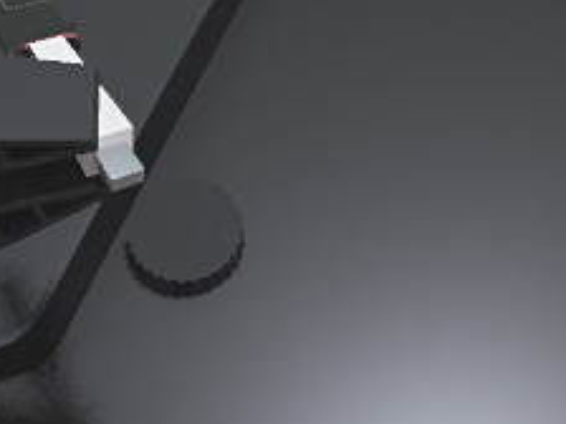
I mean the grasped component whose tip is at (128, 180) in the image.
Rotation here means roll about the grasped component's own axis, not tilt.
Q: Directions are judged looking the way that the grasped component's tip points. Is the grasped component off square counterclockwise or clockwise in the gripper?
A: Counterclockwise

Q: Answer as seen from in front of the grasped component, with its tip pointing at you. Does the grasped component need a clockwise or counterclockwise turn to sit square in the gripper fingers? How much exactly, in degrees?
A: 20 degrees counterclockwise
